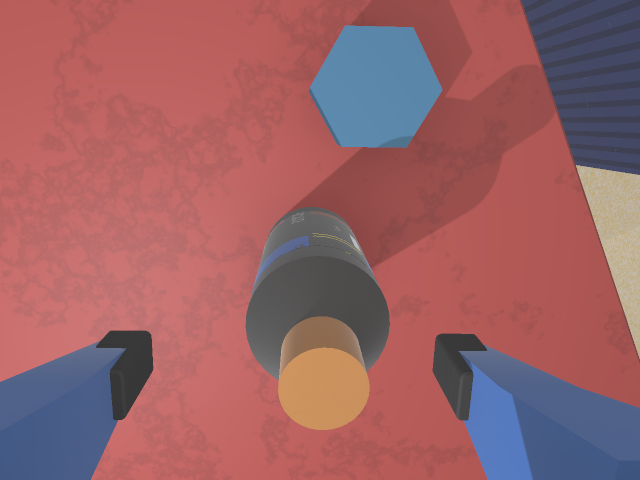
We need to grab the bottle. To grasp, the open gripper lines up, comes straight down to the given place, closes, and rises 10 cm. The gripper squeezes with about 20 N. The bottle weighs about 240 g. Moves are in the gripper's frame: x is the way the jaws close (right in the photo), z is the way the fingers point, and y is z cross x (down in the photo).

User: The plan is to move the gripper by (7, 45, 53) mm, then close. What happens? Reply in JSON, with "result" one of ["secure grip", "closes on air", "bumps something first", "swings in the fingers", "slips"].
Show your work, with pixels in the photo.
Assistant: Open fingertips: (224, 401) and (402, 401)
Their height above the table: 141 mm
Way in: clear.
The fingers overlap it by 20 mm from their tips.
They meet a corner or a slope.
That's too steep for friction to hold.
Answer: {"result": "slips"}
